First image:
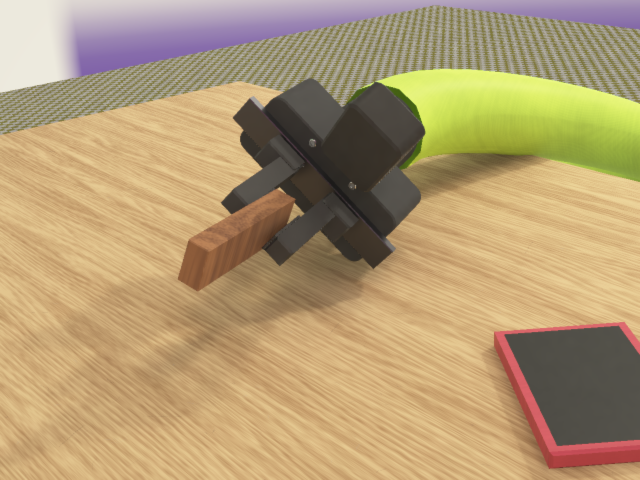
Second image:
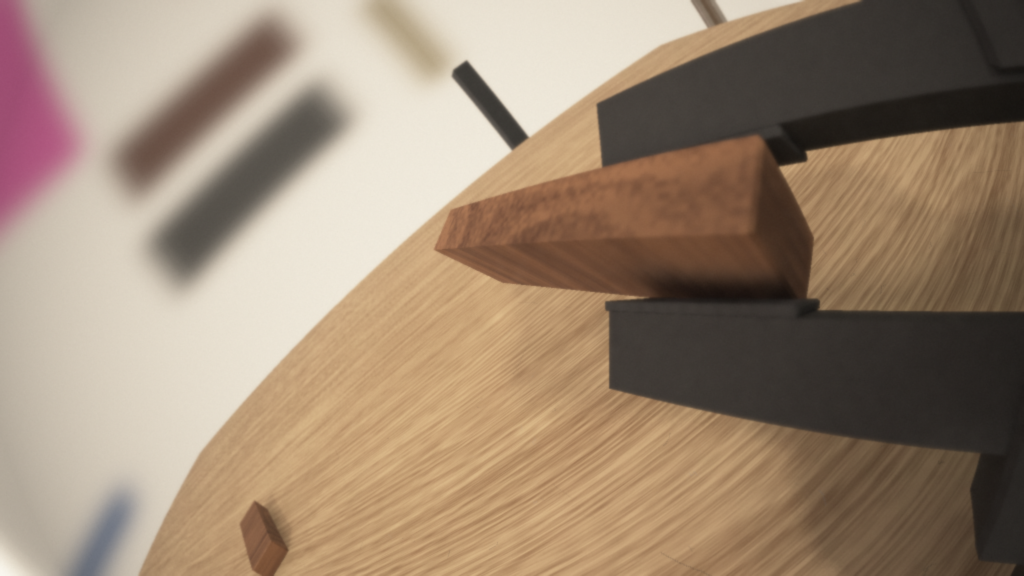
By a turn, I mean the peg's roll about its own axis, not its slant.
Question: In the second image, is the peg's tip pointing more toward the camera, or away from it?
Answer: away
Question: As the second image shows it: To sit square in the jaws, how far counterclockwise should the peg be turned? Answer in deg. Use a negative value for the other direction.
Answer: 23.4
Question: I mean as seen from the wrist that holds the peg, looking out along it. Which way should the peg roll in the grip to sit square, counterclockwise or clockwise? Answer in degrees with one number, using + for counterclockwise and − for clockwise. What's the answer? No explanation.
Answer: 23.4
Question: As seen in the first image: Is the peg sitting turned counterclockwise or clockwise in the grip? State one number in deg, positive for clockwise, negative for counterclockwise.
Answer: -23.4
